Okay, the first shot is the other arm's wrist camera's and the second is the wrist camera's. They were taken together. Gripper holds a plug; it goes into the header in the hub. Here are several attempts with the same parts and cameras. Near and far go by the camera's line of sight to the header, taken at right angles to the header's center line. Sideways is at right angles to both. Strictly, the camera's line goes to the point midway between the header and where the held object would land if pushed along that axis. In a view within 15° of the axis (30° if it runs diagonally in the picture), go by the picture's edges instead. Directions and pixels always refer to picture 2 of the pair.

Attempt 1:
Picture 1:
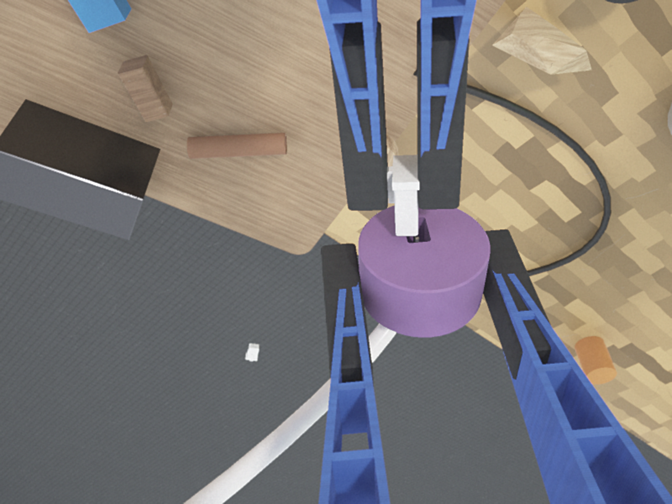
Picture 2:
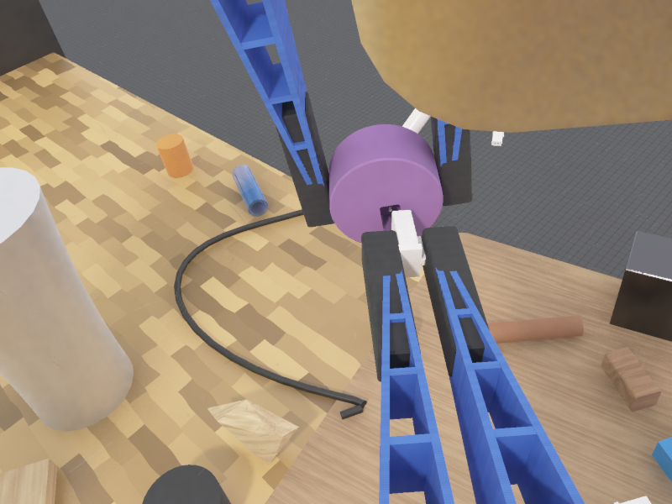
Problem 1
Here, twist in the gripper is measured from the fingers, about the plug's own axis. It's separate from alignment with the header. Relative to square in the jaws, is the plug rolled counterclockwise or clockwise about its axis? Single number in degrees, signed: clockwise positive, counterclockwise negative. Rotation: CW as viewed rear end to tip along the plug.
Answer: 0
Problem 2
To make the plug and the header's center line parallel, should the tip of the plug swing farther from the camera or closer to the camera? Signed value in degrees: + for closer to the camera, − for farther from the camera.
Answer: 0
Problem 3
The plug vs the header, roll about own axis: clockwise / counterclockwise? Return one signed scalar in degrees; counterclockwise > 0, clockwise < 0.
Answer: -9
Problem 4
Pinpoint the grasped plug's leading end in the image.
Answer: [400, 221]
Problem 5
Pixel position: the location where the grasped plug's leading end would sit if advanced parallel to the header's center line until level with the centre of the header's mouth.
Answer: [400, 216]

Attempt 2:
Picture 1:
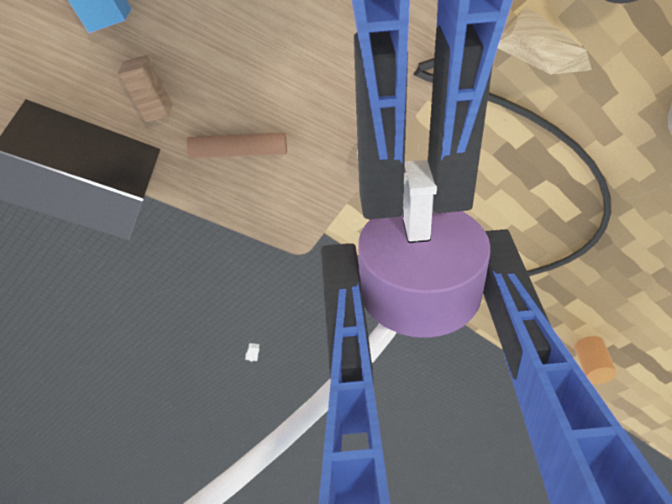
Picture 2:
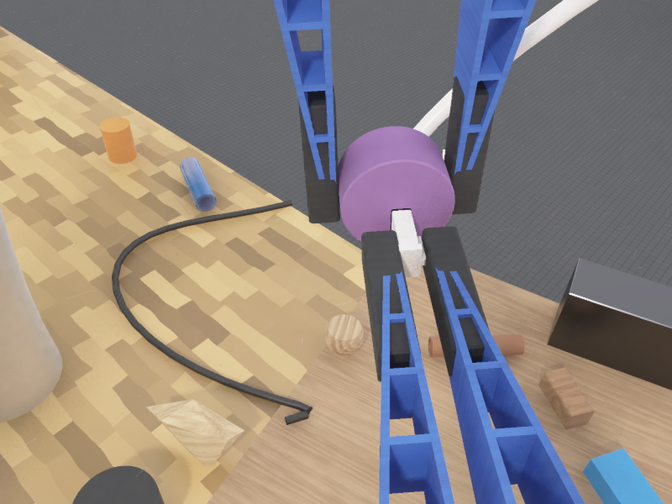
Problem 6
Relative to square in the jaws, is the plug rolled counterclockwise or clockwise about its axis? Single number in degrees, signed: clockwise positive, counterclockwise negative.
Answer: 0
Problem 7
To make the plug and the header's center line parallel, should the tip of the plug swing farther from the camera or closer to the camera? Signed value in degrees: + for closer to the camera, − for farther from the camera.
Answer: 0
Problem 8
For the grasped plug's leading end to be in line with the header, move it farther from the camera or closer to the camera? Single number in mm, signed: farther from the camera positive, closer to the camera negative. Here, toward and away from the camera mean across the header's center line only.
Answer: 0.0
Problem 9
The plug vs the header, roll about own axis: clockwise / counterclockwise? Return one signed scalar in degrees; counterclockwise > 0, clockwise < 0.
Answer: 0
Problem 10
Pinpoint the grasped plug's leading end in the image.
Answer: [400, 221]
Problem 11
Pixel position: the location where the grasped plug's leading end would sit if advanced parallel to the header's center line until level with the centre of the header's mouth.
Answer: [400, 220]

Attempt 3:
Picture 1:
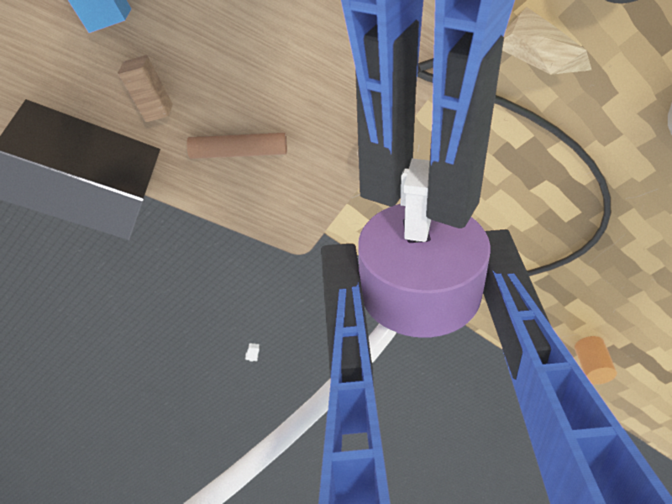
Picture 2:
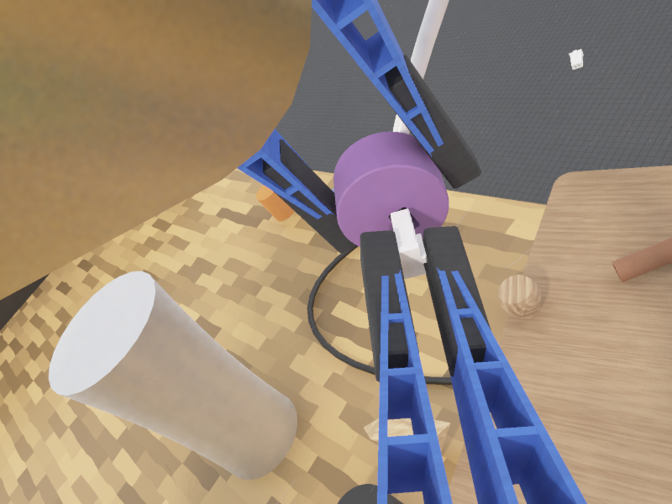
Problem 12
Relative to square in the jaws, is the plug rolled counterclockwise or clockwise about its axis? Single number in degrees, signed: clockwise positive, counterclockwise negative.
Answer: -15
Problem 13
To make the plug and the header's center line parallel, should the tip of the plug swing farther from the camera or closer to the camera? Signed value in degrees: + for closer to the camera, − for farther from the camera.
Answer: 0
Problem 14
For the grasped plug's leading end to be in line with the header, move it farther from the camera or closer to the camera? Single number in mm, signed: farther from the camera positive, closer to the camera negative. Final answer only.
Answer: +1.3
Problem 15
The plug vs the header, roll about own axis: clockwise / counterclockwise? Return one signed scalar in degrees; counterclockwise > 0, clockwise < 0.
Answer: -19
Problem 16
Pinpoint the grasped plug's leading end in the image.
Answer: [402, 221]
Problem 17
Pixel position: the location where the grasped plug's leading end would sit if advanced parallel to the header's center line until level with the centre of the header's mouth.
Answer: [401, 217]

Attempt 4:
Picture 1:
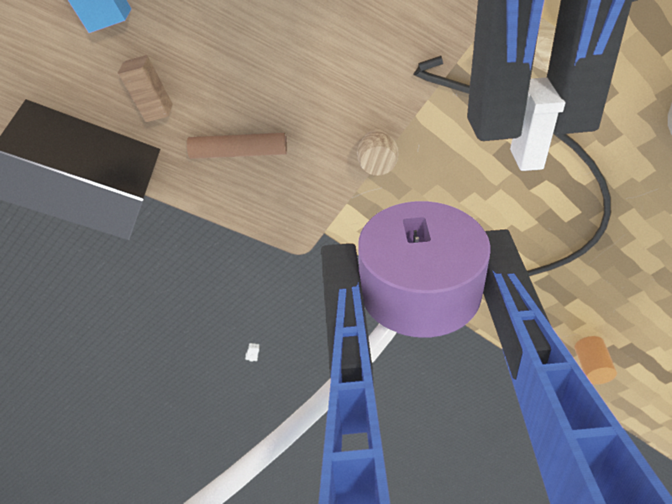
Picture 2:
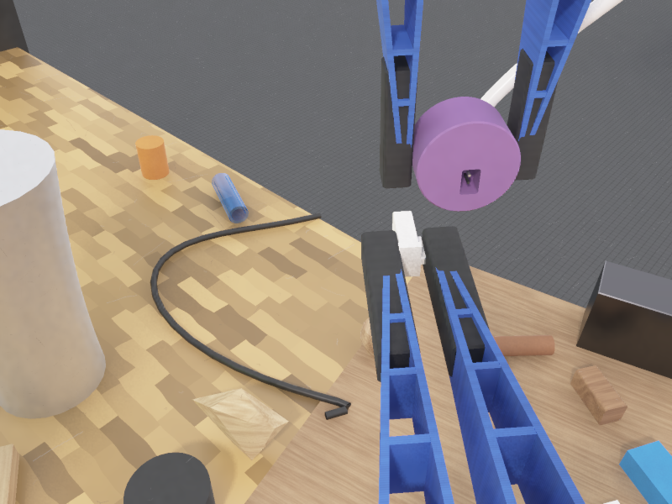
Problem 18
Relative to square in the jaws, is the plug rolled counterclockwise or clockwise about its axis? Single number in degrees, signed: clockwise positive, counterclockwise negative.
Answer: 0
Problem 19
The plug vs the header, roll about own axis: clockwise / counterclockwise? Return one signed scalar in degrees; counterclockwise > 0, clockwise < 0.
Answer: 0
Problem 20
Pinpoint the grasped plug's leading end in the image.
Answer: [401, 222]
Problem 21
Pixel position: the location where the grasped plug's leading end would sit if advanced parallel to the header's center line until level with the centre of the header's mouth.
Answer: [392, 186]

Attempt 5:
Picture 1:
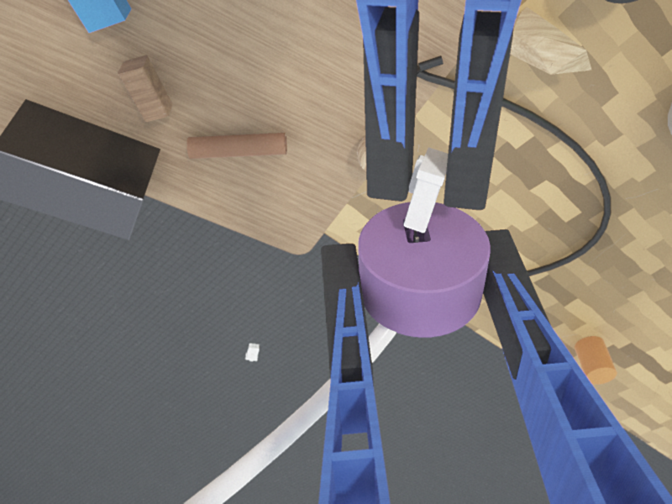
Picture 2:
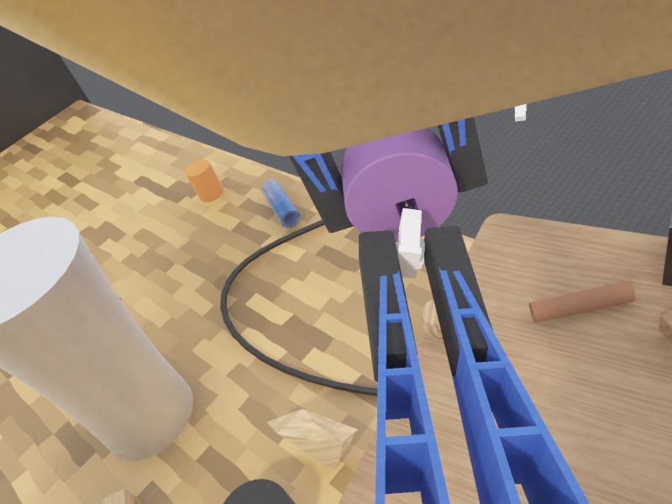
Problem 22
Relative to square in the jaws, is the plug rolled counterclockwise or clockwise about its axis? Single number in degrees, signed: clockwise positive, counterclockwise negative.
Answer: +5
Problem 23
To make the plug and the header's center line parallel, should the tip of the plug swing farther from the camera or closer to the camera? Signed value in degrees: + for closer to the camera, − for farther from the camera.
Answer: -1
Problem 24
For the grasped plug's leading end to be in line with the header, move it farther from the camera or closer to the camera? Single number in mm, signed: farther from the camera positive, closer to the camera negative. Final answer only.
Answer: +0.2
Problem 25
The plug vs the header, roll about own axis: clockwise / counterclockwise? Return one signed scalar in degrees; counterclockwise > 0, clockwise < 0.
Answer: -23
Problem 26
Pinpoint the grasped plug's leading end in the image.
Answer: [410, 219]
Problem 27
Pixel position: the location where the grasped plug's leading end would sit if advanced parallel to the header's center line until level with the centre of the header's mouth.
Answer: [408, 211]
